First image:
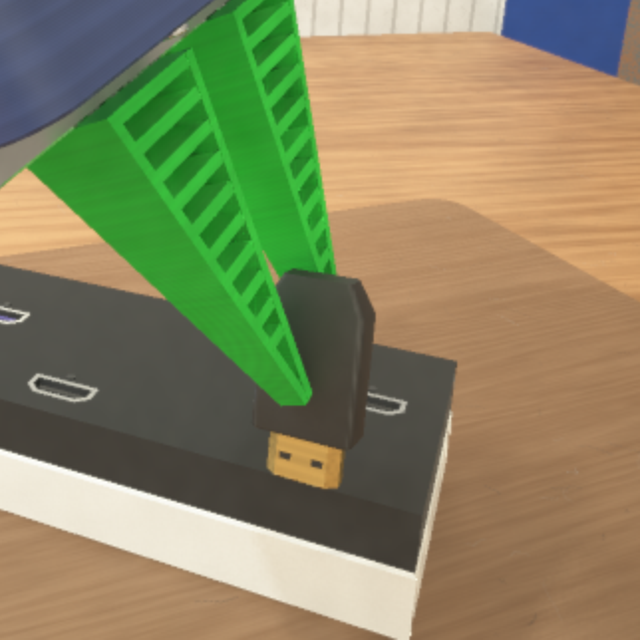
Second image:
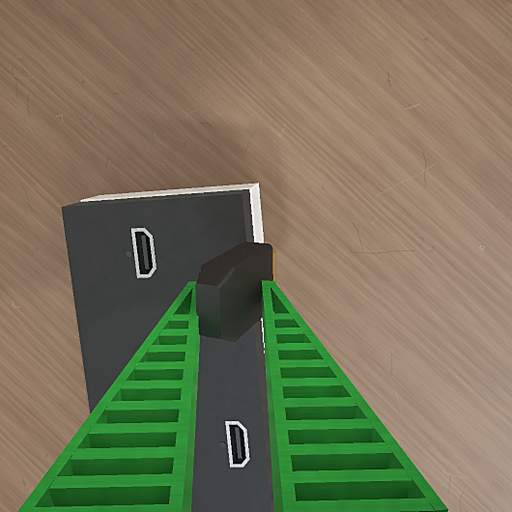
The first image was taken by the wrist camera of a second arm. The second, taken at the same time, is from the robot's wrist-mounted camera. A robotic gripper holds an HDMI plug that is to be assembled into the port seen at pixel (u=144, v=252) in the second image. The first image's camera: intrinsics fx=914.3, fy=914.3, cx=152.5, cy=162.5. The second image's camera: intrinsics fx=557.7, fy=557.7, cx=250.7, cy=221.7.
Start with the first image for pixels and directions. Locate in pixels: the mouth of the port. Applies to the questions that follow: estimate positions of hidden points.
(368,401)
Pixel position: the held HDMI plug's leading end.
(302,477)
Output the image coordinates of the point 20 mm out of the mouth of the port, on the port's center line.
(376,324)
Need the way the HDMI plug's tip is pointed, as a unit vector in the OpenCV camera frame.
[-0.08, 0.99, 0.09]
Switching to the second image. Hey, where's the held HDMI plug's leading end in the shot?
(270,266)
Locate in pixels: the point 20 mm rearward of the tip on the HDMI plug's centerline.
(241,286)
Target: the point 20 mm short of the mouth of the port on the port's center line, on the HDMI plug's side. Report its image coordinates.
(119,267)
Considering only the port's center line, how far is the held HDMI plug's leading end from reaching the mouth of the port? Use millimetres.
7.2 mm
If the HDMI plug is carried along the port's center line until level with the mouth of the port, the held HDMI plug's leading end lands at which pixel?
(273,261)
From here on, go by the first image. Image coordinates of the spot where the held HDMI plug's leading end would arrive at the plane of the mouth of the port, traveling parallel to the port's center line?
(299,509)
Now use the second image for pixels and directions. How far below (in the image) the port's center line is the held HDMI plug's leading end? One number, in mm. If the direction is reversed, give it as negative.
1.2
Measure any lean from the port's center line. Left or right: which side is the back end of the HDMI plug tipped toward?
Left
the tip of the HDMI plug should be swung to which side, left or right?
left
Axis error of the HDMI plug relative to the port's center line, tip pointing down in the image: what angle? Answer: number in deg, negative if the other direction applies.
-3
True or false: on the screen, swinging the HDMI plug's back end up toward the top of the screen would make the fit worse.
False
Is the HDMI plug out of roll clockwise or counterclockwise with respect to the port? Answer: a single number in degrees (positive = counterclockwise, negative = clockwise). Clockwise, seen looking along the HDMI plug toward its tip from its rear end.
-5
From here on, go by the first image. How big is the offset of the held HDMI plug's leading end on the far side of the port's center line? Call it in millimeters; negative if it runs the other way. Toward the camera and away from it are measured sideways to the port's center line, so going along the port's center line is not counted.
-40.3
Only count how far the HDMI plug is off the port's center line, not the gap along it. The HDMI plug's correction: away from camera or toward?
Away from the camera.
